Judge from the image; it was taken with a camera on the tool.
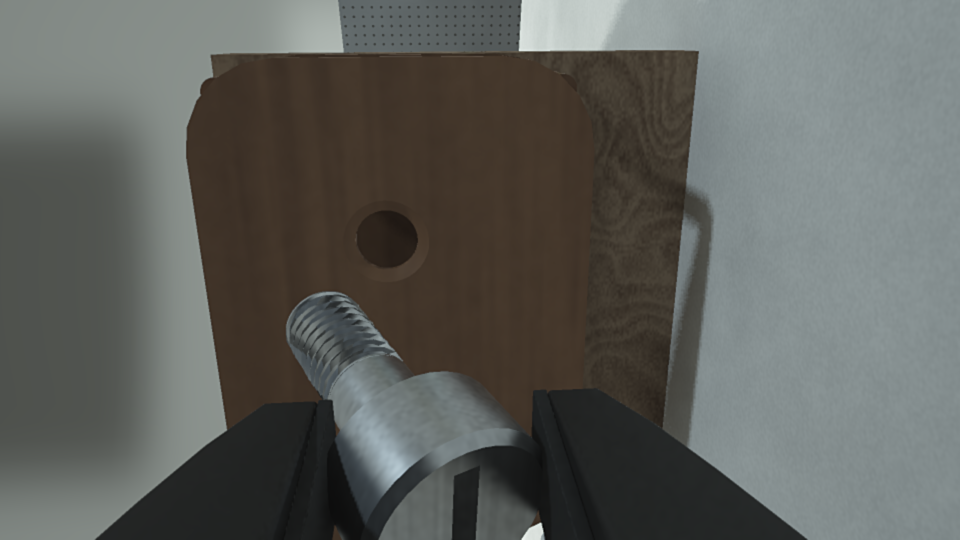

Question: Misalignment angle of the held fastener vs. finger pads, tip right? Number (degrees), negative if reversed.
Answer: -26
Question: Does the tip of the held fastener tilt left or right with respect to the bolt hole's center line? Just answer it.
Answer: Left
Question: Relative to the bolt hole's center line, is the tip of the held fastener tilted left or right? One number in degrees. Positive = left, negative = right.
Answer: 28
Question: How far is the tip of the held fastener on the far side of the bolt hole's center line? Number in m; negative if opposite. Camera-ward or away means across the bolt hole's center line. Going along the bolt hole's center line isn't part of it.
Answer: 0.002
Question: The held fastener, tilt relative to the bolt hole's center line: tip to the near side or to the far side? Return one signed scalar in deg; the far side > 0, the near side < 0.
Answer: 0
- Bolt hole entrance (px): (386, 242)
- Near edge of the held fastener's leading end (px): (331, 290)
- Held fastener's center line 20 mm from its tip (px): (386, 414)
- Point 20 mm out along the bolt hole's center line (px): (378, 280)
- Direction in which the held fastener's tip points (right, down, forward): [-0.51, -0.42, 0.75]
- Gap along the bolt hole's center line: 0.035 m
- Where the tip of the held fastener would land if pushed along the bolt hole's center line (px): (351, 244)
